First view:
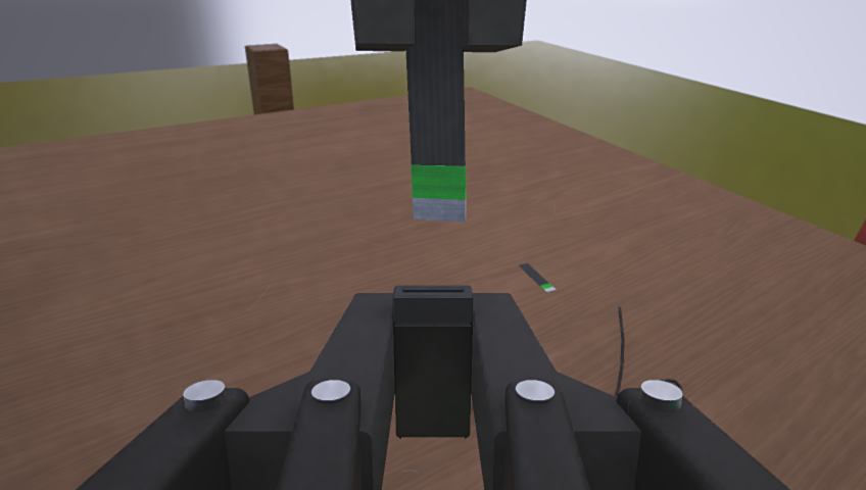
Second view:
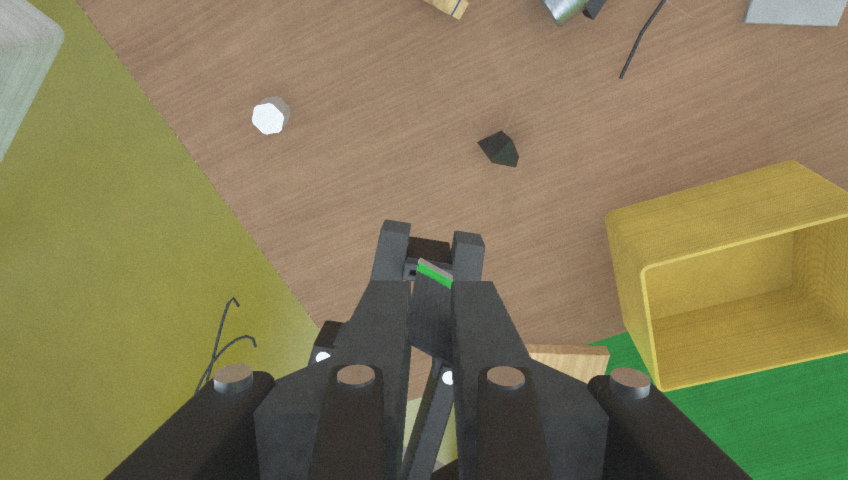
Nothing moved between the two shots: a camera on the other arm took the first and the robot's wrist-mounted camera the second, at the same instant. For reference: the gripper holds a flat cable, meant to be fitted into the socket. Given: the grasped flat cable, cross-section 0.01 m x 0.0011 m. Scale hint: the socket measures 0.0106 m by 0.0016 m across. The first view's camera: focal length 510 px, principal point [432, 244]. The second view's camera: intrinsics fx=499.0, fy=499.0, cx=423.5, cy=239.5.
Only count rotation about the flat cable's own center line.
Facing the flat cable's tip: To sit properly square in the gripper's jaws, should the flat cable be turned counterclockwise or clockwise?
Clockwise
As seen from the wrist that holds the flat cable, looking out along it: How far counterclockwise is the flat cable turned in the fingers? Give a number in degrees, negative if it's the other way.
-30
